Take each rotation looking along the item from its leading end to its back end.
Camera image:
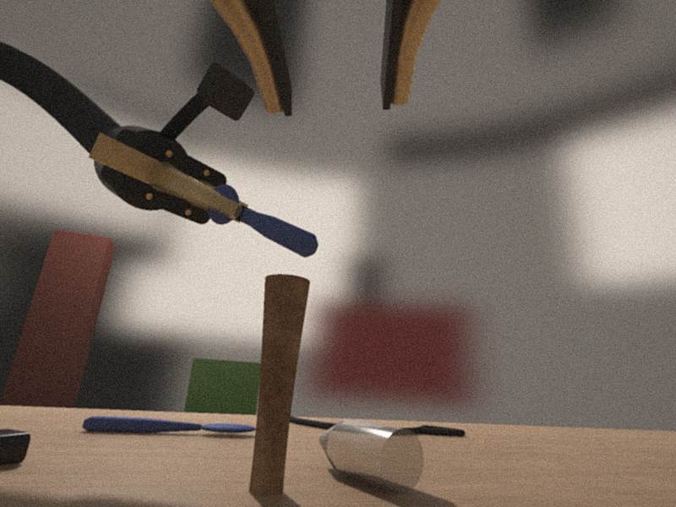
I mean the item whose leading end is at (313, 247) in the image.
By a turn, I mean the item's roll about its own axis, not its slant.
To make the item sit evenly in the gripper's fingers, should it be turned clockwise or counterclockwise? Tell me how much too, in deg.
clockwise, 5 degrees
